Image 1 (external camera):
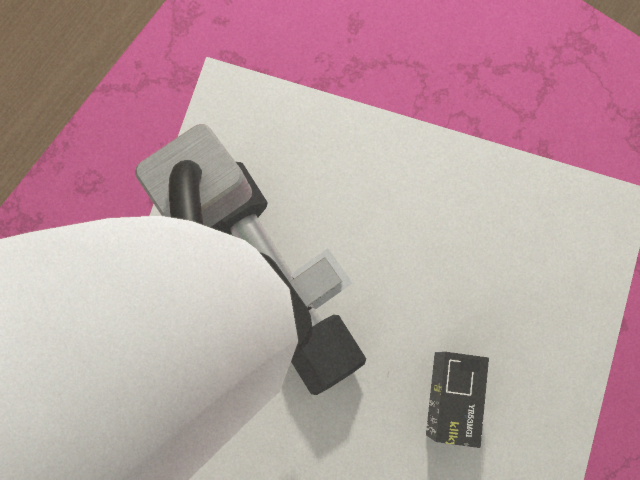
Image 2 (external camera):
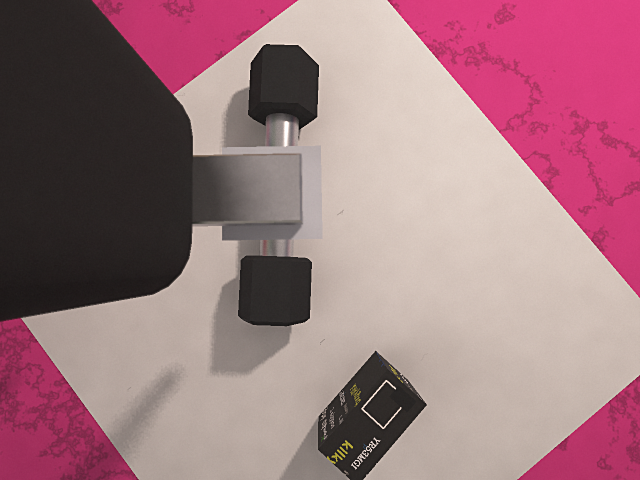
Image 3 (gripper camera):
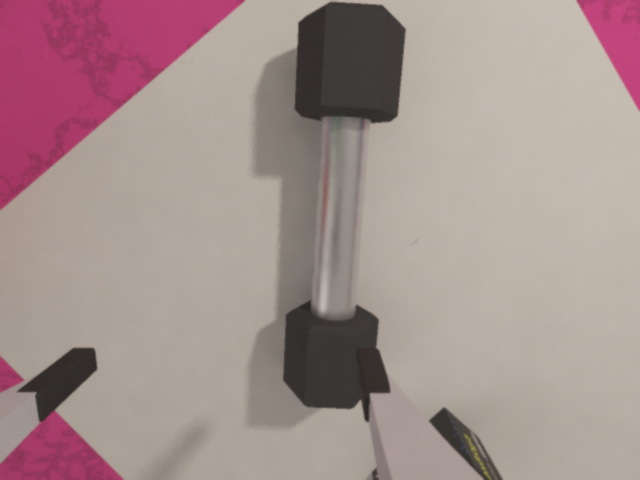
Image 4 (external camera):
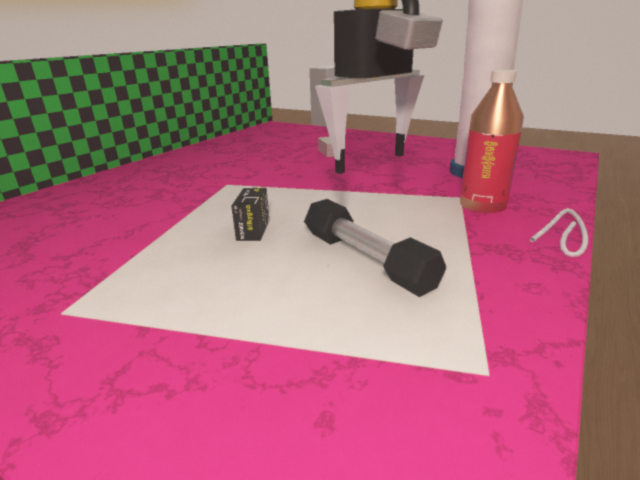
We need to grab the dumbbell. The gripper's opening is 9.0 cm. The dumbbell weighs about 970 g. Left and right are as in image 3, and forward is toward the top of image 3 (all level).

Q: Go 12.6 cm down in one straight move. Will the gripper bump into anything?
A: Yes.
